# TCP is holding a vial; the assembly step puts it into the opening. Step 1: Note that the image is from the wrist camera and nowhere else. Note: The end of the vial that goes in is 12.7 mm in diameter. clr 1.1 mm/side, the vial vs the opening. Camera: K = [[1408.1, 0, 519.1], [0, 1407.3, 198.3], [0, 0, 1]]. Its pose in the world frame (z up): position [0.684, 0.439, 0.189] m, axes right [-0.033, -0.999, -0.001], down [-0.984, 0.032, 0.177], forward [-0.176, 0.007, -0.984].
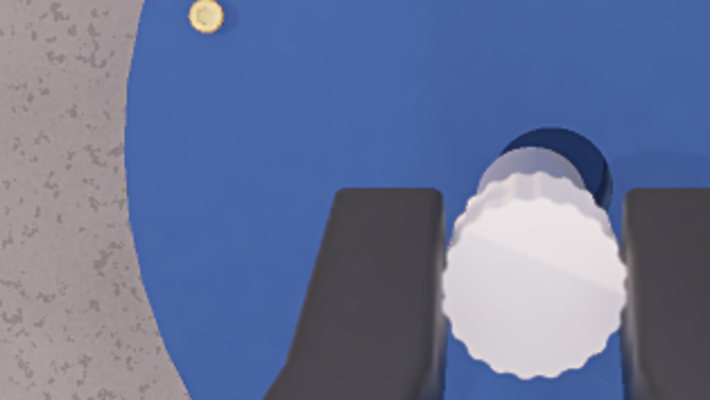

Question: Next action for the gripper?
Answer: Shift the vial 2.4 mm right. Then slide it straight in.

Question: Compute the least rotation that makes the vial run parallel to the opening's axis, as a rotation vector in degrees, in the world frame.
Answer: [0, 0, 0]

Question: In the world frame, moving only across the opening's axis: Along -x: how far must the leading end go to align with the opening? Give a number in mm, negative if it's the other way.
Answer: -0.1

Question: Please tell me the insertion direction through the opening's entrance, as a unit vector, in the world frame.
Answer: [0.00, 0.00, -1.00]

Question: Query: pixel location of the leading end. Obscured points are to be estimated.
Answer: (531, 200)

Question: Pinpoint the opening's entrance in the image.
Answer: (551, 188)

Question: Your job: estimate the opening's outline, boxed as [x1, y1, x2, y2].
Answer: [489, 127, 612, 248]

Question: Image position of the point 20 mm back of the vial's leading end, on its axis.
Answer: (532, 234)

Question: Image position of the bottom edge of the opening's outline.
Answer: (550, 248)

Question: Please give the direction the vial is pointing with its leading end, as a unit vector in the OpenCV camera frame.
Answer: [0.00, -0.17, 0.98]

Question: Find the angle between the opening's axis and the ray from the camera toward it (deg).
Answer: 9.8

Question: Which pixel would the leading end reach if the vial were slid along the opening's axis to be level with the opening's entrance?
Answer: (531, 189)
